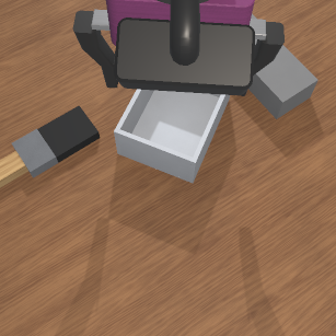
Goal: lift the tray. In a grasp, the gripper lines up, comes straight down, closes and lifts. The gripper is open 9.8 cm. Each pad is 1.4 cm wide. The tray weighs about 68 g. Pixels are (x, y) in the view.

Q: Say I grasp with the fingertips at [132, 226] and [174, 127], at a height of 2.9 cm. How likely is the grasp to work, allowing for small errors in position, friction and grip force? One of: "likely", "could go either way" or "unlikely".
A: likely
